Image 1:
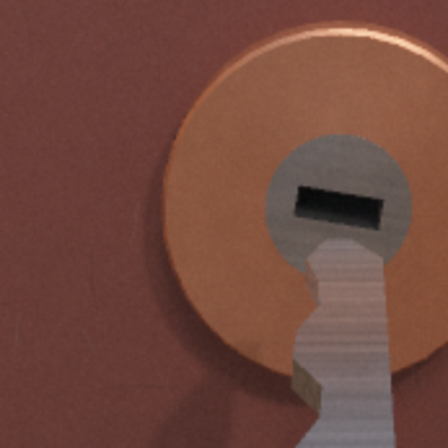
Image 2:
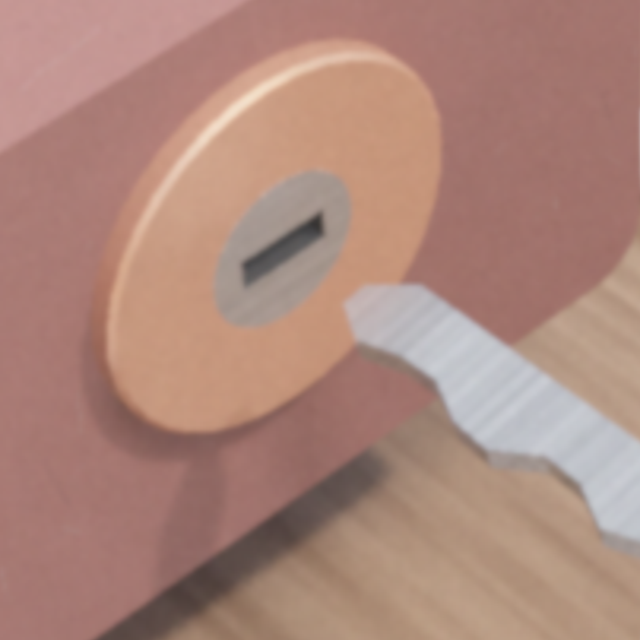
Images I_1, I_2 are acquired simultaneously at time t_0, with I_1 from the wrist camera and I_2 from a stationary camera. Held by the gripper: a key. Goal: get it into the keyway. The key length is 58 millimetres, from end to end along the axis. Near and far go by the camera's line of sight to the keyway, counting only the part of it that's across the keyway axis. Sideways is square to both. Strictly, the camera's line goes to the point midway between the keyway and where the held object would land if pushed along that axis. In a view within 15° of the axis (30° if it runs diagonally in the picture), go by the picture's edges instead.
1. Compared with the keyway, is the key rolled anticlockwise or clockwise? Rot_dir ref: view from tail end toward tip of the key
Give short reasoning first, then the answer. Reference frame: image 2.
Across its tip, its midline runs from (346, 313) to (367, 294)
Matched to the keyway, that would run from (345, 311) to (367, 296)
So it's rolled about 9° anticlockwise
=> Anticlockwise
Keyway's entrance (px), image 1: (338, 207)
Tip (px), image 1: (338, 252)
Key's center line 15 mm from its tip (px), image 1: (339, 360)
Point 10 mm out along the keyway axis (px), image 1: (336, 266)
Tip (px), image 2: (356, 303)
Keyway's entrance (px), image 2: (283, 249)
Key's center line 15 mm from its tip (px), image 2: (508, 415)
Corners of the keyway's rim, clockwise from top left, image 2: (240, 262), (322, 208), (324, 236), (243, 290)
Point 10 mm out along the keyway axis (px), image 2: (377, 321)
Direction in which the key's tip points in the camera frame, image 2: [-0.66, -0.49, 0.57]
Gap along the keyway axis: 7.7 mm
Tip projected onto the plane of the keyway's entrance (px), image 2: (284, 248)
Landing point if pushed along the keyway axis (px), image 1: (340, 207)
